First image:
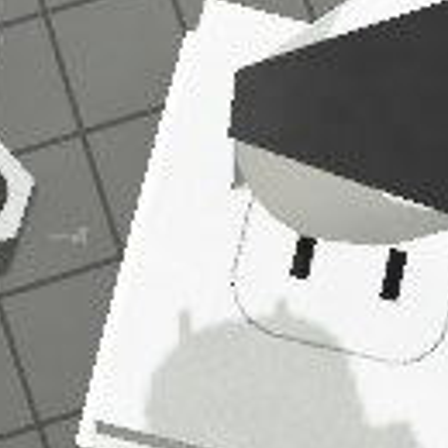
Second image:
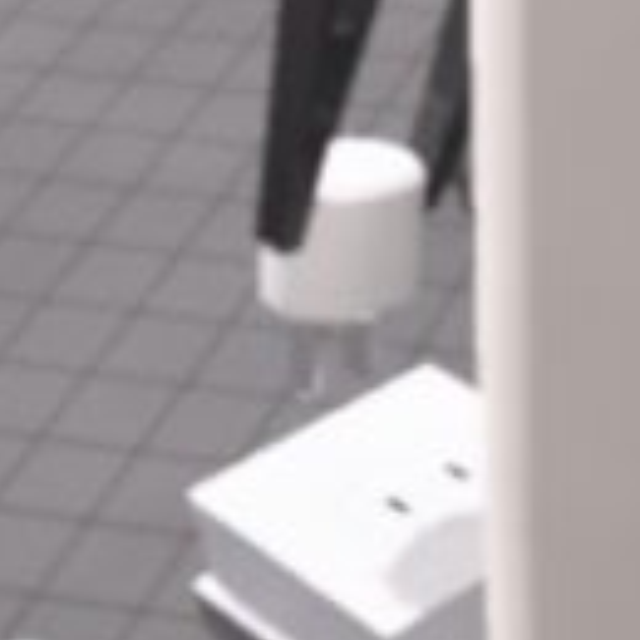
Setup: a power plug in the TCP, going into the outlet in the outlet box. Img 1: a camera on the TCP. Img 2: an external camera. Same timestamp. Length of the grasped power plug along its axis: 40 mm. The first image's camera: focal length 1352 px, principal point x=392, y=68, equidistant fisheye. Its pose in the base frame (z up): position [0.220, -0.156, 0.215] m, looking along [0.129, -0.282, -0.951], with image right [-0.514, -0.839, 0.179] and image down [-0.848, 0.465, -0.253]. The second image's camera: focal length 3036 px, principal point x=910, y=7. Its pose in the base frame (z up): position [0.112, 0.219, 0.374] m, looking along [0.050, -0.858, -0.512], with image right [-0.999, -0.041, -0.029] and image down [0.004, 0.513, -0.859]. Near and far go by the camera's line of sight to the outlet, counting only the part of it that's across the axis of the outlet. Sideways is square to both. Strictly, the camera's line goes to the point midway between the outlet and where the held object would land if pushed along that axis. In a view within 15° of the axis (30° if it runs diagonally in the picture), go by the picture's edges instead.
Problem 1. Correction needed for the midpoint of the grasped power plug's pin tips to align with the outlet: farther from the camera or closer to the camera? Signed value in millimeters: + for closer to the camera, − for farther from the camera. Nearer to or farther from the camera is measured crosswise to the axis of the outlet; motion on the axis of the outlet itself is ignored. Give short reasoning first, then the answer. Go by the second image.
The second image: tip at x=330, y=384, outlet at x=427, y=488
The first image: tip at x=287, y=170, outlet at x=349, y=263
Let g be the gap along the axis, d the offset away from the second image's camera, and s the offset to the right in the second image
s ≈ -12.2 mm
In the second image it looks 20.7 mm out along the axis: 0.83 g + 0.55 d + 0.01 s = 20.7
In the first image it looks 4.1 mm out along the axis: 0.28 g + 0.96 d - 0.04 s = 4.1
Solving: g = 28.0 mm, d = -4.4 mm
Answer: -4.4
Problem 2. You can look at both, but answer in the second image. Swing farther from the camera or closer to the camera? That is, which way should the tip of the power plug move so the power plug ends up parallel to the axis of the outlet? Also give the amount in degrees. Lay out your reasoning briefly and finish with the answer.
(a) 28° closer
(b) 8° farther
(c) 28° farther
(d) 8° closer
If it were straight, the power plug would be seen about 59° from end-on
It's seen about 67° from end-on
Its tail end leans 67 - 59 = 8° farther from the camera, so its tip points closer to the camera
Answer: b
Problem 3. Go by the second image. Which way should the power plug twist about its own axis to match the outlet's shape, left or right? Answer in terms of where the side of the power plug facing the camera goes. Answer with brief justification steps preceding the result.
Across its tip, its midline runs from x=316, y=378 to x=344, y=390
Matched to the outlet, that would run from x=320, y=377 to x=340, y=391
So it's rolled about 13° right
Answer: left
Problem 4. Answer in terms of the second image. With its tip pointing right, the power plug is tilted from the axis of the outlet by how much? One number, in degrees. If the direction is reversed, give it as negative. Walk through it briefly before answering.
Tip at x=330, y=384
30 mm back along its center line: x=343, y=217
If it were straight, that would be at x=296, y=231
The difference has a component of 49.0 px right
At about 6.17 px/mm, that's 49.0 / 6.17 = 7.9 mm
Its tail end leans asin(7.9 / 30) = 15° that way, so its tip points left
Answer: -15
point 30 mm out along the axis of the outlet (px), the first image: x=393, y=207
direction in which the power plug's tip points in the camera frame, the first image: [-0.47, 0.25, 0.85]
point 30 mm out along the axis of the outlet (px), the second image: x=396, y=343
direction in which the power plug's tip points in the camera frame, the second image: [-0.12, 0.96, 0.26]
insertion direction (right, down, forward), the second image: [0.10, 0.89, 0.44]
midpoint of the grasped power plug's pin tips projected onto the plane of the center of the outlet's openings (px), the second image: x=360, y=518
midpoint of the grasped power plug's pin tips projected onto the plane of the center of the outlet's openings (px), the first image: x=261, y=228
